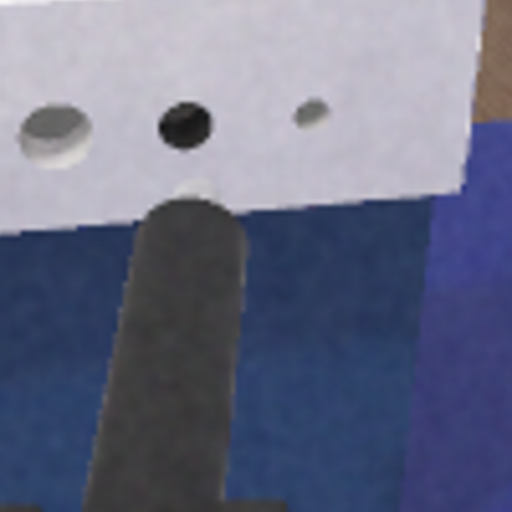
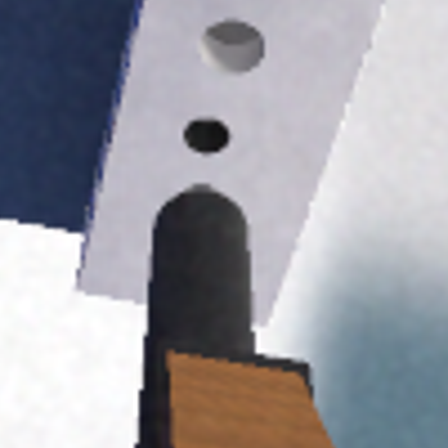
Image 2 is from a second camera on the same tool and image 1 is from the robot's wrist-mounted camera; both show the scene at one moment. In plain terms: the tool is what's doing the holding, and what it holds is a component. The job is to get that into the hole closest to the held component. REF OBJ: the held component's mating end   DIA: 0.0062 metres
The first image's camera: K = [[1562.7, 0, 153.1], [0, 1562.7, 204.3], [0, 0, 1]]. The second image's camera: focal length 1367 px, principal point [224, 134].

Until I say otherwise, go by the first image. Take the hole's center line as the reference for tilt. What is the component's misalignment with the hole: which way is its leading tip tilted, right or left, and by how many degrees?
Right, 15 degrees
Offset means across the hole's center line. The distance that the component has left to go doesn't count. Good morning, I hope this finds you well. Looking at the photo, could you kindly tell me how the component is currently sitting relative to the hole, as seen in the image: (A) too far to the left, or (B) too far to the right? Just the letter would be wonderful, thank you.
A
